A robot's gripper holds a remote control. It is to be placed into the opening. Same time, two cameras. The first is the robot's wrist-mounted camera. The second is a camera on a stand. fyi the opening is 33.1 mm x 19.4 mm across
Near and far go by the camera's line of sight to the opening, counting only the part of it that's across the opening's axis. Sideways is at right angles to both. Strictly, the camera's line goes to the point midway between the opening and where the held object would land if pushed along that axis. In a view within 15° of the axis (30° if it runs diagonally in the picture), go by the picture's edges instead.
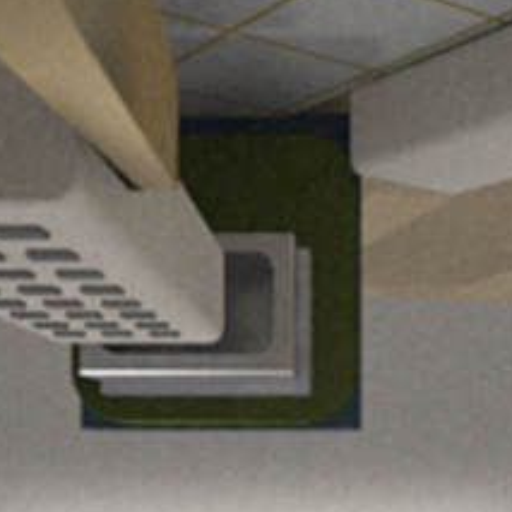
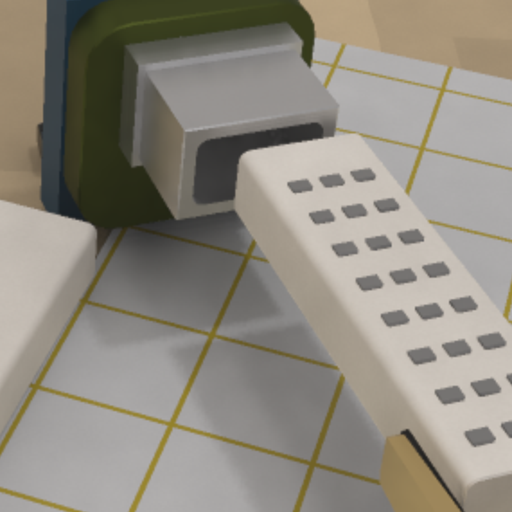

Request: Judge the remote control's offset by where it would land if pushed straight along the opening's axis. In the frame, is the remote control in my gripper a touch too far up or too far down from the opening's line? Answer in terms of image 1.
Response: up
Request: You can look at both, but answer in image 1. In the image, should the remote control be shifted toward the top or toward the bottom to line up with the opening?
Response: Toward the bottom
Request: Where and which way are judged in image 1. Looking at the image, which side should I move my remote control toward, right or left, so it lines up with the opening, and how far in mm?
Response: Right, 9 mm
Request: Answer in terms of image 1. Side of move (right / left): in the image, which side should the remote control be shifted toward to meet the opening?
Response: Right
